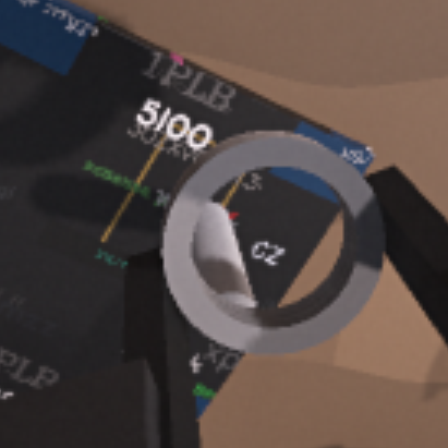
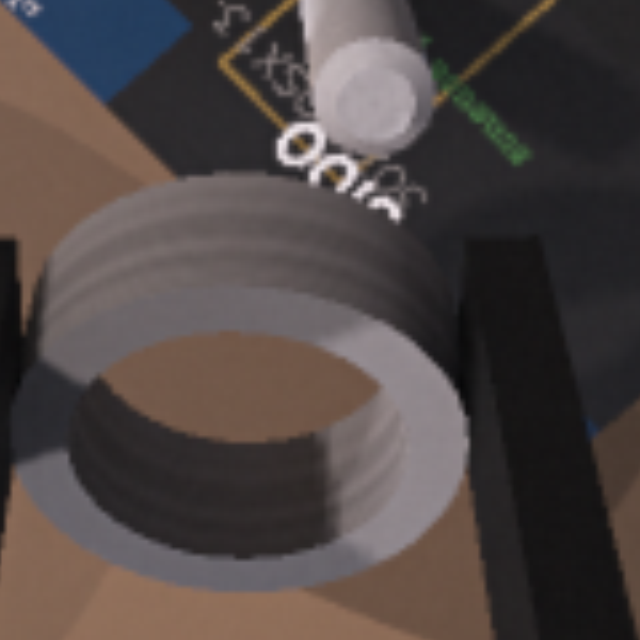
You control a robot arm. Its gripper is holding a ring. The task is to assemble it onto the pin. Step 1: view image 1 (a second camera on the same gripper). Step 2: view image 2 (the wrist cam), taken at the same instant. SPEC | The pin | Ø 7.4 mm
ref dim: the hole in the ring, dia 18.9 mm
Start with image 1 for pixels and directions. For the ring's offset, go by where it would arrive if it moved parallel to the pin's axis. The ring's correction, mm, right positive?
-7.5 mm

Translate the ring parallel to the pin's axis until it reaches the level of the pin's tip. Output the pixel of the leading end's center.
[261, 219]

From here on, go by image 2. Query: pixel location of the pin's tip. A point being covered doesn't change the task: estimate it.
[375, 104]

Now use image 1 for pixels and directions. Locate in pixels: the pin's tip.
[230, 322]

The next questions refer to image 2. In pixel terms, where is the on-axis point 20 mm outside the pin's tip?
[403, 233]

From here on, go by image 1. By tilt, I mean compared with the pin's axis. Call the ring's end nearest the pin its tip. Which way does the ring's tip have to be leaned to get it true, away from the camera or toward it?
Toward

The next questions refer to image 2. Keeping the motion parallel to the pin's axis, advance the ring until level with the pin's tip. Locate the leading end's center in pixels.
[243, 307]

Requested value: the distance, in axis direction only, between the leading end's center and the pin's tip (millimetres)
4.0

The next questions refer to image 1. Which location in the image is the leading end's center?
[266, 233]

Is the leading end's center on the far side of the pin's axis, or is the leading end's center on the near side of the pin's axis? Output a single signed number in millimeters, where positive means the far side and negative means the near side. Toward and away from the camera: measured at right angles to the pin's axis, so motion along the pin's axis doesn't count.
-13.5

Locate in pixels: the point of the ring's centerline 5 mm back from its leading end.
[270, 240]

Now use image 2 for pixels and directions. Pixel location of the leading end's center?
[243, 335]
